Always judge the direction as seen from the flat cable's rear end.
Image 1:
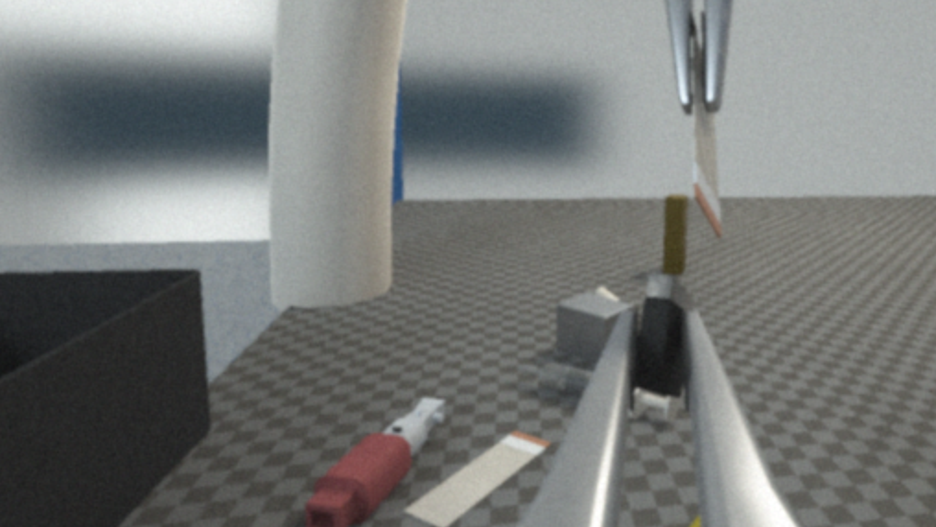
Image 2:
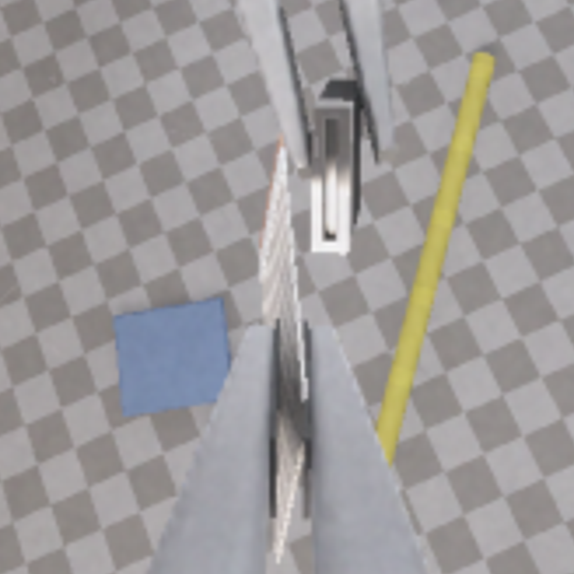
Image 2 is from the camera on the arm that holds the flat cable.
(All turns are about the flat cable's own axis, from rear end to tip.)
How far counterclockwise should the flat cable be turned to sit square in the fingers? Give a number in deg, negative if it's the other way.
9.0
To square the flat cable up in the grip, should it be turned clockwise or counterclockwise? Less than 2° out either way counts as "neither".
counterclockwise
